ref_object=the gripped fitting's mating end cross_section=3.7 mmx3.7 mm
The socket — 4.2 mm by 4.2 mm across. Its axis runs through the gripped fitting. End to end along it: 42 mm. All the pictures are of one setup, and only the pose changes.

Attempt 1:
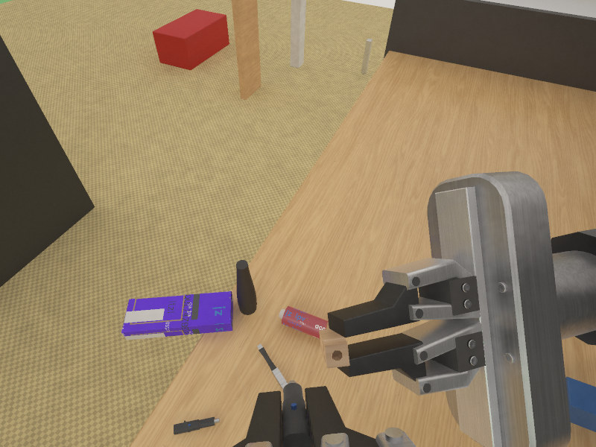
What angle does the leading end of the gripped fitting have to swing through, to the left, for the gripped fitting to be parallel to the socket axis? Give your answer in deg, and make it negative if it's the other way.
0

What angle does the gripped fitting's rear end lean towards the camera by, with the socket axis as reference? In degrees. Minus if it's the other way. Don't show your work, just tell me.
0

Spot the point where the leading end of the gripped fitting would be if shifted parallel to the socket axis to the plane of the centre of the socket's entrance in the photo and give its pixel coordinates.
(292, 384)

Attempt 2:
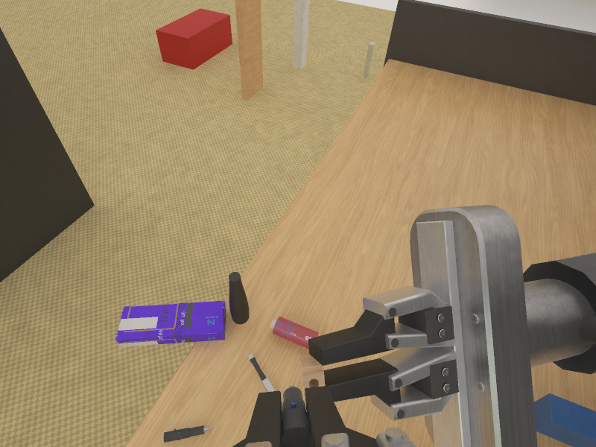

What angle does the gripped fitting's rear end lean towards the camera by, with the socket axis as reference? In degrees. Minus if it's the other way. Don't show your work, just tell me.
5

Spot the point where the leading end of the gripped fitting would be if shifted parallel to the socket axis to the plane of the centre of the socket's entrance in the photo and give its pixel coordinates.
(291, 380)

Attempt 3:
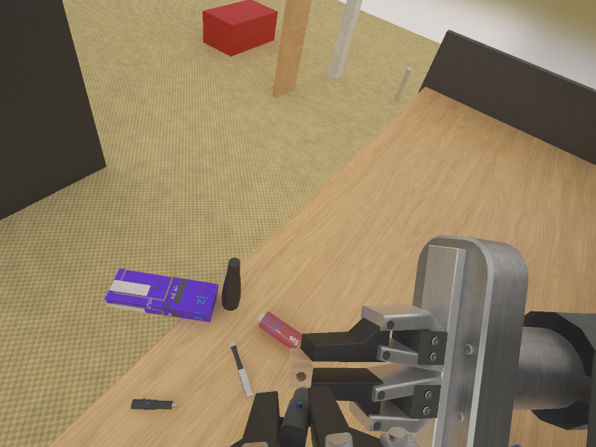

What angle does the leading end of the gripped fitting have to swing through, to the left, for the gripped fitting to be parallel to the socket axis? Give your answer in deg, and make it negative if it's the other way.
8

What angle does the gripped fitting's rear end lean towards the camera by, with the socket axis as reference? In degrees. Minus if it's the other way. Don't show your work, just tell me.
7

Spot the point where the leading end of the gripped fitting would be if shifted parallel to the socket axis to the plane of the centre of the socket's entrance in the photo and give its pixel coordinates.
(302, 379)

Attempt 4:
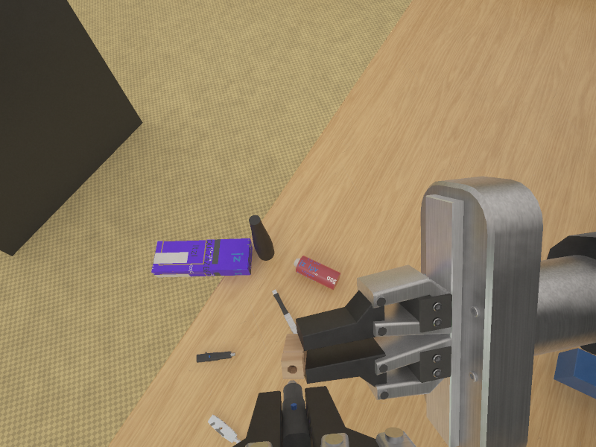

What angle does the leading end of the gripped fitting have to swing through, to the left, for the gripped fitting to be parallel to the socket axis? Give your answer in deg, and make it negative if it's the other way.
-6

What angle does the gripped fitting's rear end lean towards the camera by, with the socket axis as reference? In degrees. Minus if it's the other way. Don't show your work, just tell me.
15

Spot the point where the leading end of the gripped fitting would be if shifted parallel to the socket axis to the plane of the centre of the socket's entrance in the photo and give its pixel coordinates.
(294, 367)

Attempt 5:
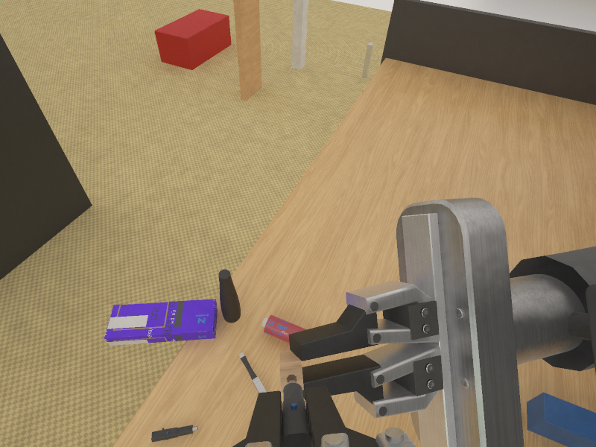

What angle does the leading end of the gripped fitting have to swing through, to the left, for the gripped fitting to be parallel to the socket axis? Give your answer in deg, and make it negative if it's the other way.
0

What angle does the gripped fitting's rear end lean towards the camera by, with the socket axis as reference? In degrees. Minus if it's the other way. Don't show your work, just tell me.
0

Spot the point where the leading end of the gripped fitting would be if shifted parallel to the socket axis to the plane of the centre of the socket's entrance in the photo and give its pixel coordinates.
(291, 379)

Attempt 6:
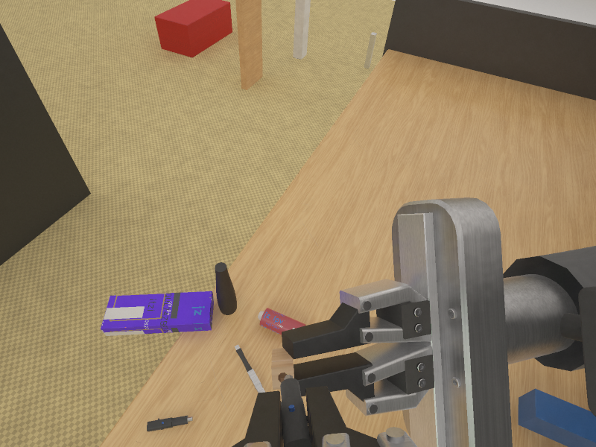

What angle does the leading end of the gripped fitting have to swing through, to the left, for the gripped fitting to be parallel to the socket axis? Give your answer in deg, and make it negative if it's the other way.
-2

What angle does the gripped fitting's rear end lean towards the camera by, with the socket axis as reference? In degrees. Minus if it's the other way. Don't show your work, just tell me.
-4

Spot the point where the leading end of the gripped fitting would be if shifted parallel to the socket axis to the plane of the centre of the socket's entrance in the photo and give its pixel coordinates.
(288, 372)
